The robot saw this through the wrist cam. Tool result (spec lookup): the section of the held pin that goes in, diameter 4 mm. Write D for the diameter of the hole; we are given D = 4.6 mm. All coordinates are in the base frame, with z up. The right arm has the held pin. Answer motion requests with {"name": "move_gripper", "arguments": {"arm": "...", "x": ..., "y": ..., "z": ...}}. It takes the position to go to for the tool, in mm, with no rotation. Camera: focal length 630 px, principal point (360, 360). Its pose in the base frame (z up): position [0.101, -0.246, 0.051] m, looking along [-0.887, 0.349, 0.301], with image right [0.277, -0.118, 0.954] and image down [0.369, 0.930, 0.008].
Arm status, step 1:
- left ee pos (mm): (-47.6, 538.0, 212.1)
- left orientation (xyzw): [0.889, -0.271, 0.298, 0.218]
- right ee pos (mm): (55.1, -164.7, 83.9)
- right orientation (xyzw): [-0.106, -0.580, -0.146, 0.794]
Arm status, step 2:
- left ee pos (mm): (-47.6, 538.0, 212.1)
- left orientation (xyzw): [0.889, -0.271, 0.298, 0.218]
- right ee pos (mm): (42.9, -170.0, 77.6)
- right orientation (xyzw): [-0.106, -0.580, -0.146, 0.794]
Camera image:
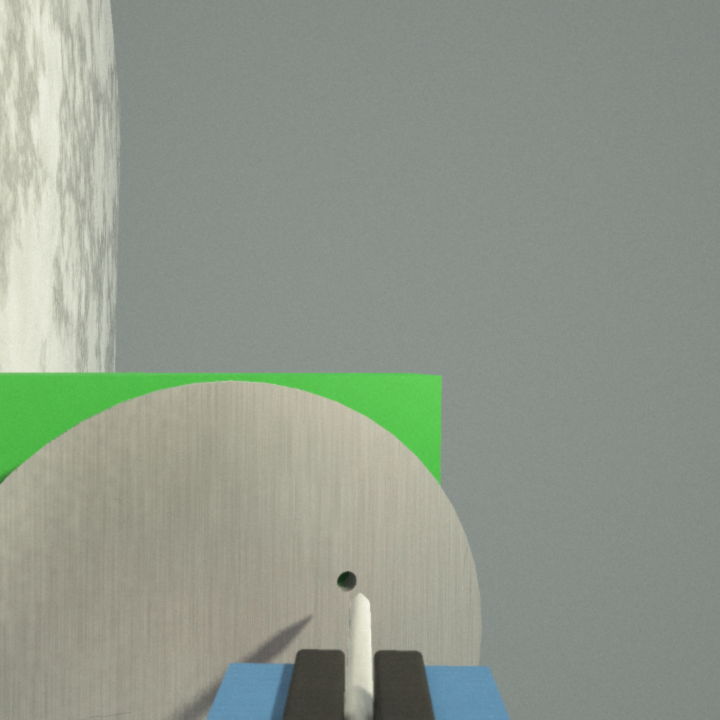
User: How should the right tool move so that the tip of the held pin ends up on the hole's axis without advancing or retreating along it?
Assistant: {"name": "move_gripper", "arguments": {"arm": "right", "x": 43.1, "y": -169.4, "z": 77.6}}
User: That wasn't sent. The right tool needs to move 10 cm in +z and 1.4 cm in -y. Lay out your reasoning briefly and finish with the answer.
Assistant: Now at (42.9, -170.0, 77.6)
Move by (0.0, -14.0, 100.0)
x: 42.9 + 0.0 = 42.9
y: -170.0 - 14.0 = -184.0
z: 77.6 + 100.0 = 177.6
Answer: {"name": "move_gripper", "arguments": {"arm": "right", "x": 42.9, "y": -184.0, "z": 177.6}}
